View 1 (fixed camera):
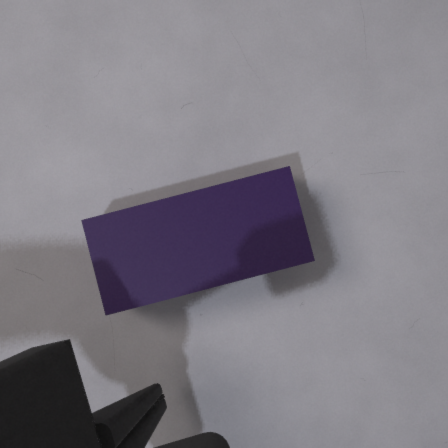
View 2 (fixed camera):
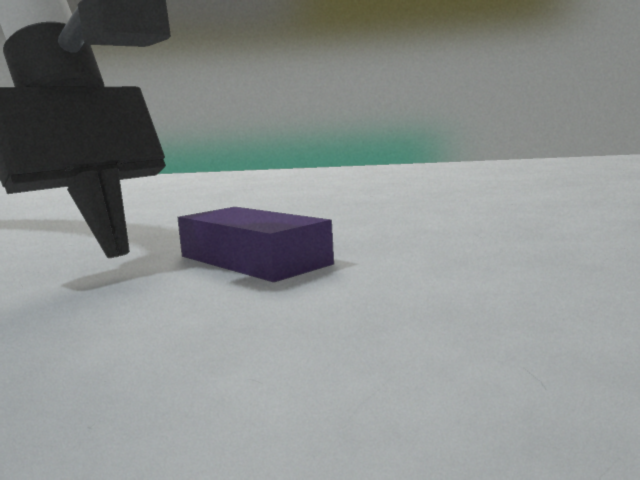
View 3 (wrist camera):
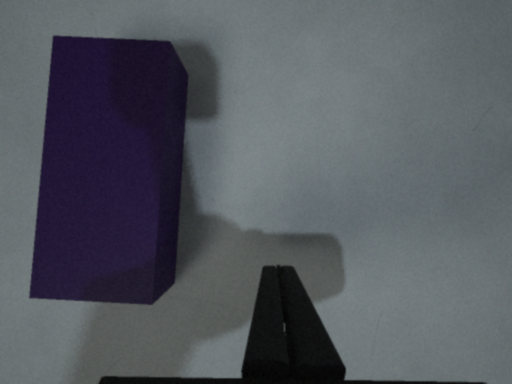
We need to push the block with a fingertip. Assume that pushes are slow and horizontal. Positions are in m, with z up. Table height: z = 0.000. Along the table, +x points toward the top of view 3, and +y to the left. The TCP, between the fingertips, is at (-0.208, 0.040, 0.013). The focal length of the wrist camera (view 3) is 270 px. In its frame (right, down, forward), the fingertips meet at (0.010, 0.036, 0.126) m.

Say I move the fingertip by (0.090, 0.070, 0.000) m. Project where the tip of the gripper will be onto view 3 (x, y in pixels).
(133, 80)

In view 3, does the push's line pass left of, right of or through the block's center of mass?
Right of it

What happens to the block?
It slides, and turns counterclockwise by about 25° (seen from above).

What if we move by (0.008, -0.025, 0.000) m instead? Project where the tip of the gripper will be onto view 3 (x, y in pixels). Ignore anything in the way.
(332, 251)
